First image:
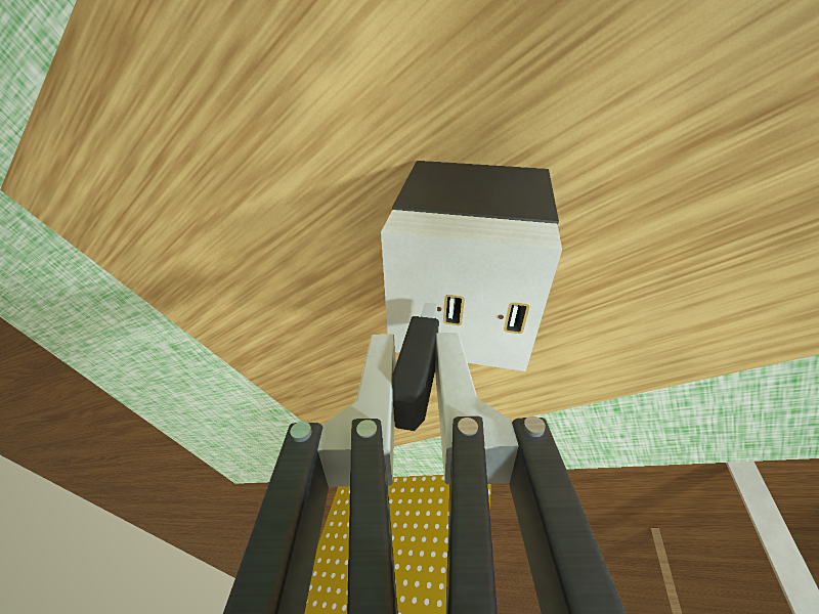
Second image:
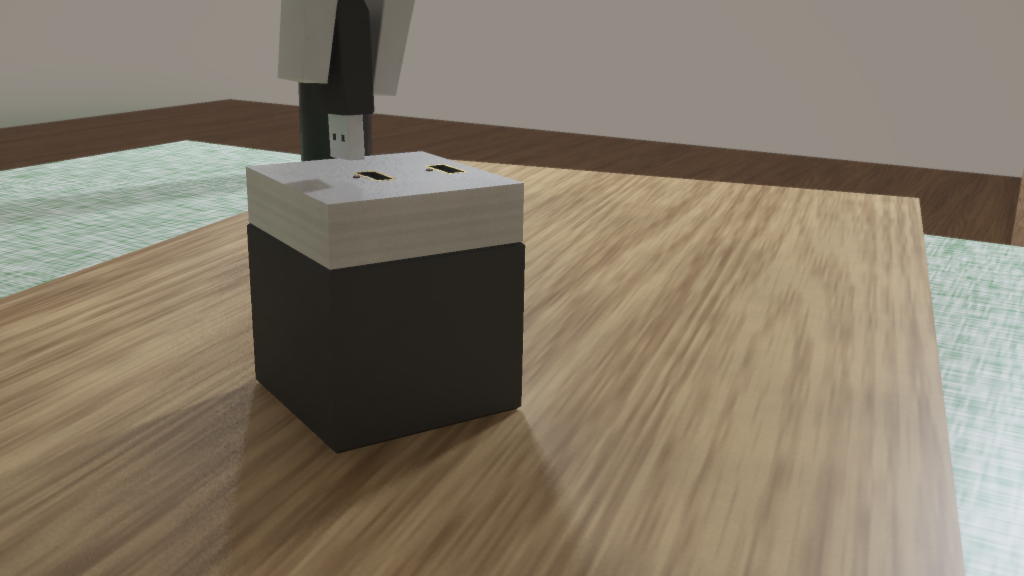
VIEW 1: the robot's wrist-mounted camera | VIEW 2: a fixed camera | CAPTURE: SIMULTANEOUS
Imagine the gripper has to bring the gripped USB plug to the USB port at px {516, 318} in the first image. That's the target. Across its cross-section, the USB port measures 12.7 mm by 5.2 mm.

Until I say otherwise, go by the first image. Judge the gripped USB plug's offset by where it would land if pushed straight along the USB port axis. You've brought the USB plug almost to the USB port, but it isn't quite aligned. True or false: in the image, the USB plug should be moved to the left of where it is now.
False
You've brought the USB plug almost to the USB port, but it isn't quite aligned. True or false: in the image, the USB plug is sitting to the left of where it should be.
True
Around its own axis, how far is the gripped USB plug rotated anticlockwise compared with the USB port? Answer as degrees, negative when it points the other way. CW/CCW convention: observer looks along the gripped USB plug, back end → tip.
1.6
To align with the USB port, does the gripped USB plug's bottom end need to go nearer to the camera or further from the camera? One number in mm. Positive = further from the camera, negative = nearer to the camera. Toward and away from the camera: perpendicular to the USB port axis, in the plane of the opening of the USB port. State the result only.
1.2
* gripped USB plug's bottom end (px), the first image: (430, 316)
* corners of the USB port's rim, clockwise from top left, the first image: (511, 304), (527, 306), (520, 332), (506, 330)
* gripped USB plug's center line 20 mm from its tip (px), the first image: (420, 354)
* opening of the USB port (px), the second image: (445, 169)
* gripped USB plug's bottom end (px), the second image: (347, 158)
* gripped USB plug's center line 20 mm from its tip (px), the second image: (343, 82)
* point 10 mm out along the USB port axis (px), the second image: (445, 134)
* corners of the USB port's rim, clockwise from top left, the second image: (427, 166), (442, 164), (465, 171), (449, 173)
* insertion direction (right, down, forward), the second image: [-0.02, 0.96, 0.29]
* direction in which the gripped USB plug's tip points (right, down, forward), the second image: [0.02, 0.97, 0.24]
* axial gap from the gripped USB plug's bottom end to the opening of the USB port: 5.4 mm
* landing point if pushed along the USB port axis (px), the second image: (348, 177)
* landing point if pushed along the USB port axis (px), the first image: (433, 306)
